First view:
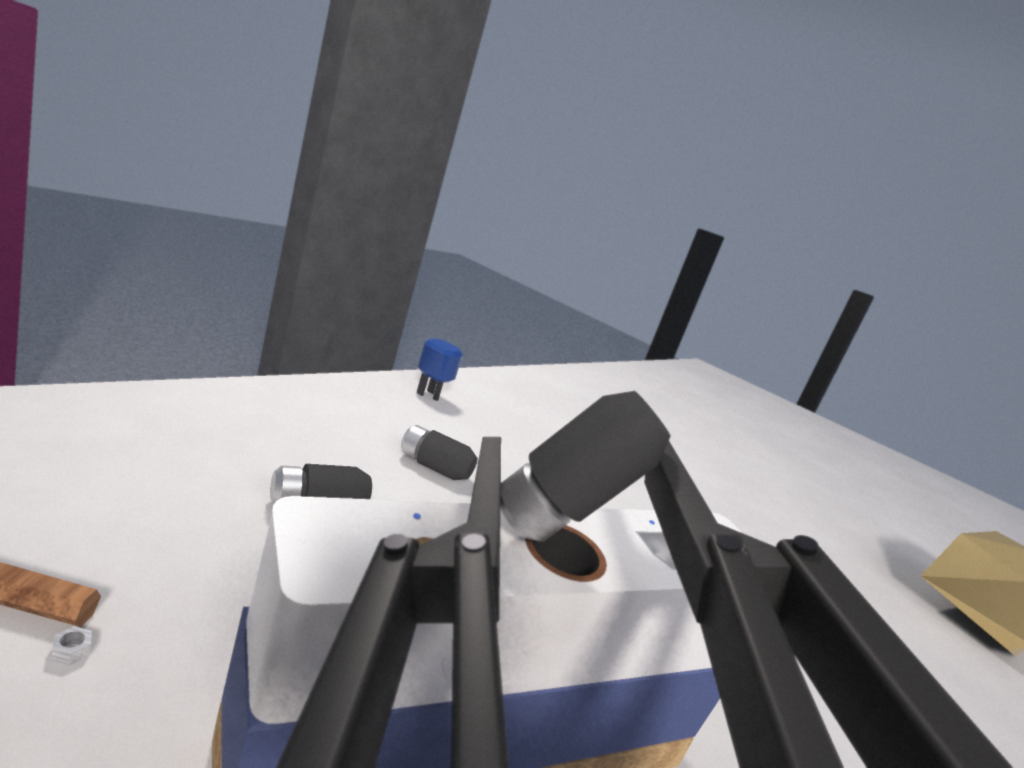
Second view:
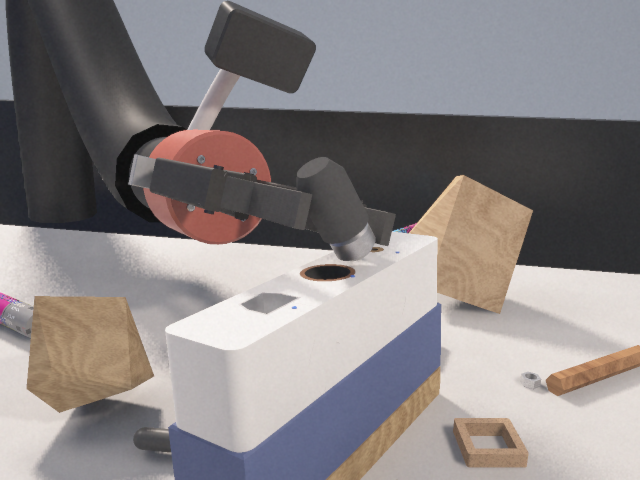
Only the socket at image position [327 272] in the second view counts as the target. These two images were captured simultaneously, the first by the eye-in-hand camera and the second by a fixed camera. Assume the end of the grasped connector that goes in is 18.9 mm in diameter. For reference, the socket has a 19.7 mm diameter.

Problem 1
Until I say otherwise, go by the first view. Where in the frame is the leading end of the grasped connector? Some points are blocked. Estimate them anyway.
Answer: (515, 516)
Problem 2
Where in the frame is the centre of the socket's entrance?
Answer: (566, 550)
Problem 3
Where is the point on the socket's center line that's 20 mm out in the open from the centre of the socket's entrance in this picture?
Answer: (593, 491)
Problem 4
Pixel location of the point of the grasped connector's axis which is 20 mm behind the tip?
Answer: (573, 472)
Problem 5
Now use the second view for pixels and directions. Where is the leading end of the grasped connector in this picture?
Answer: (358, 251)
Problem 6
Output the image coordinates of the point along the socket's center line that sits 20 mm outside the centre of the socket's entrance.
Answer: (325, 226)
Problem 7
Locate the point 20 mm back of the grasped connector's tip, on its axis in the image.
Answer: (339, 215)
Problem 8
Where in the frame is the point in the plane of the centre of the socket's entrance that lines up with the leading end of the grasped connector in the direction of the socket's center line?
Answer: (358, 264)
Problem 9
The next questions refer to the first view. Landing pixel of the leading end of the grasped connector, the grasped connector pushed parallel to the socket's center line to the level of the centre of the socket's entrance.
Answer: (507, 534)
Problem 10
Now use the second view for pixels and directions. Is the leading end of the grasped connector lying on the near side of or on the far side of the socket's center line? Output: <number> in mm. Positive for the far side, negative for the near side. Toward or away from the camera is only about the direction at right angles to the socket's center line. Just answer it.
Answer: 10.0
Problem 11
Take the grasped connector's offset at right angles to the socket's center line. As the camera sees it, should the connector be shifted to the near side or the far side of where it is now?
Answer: the near side
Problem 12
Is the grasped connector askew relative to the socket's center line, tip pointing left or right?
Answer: right
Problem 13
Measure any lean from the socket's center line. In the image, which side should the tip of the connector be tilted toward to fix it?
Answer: Left
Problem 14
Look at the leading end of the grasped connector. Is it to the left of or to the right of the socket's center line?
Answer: right
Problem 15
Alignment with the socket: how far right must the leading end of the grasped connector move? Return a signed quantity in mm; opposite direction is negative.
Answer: -13.6
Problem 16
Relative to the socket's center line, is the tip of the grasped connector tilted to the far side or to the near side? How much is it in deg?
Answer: 19° to the far side
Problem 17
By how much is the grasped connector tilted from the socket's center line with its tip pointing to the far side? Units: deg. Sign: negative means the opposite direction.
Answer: 19
